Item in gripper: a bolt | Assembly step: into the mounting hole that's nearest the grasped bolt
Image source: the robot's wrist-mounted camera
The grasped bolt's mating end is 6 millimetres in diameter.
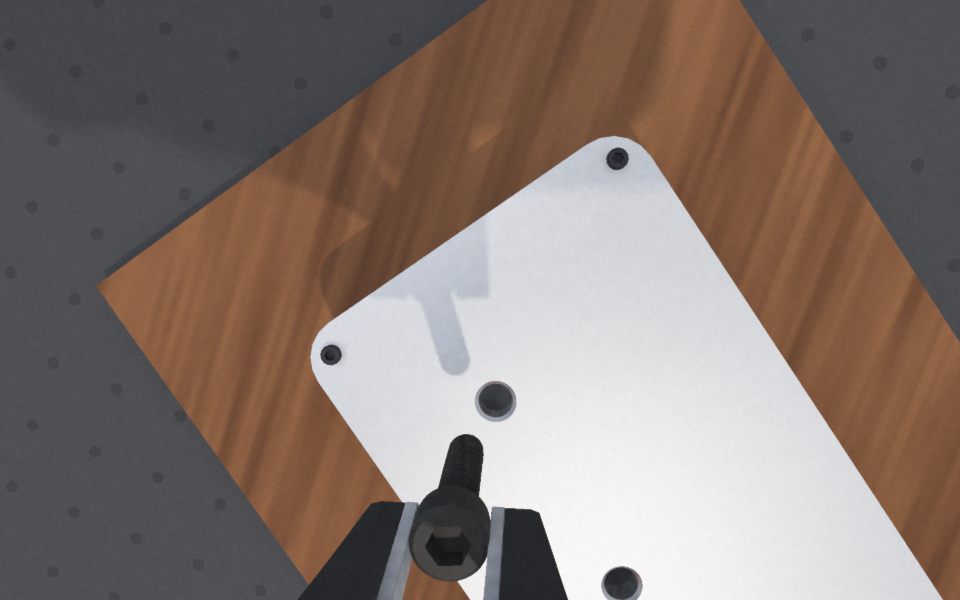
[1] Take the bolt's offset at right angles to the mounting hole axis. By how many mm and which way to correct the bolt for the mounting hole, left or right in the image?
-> 4.0 mm right
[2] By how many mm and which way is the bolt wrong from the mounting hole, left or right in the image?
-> 4.0 mm left
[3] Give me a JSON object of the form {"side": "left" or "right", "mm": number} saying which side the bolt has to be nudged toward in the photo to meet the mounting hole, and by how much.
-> {"side": "right", "mm": 4.0}
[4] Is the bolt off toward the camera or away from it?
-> away
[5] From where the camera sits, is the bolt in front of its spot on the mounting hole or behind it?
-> behind
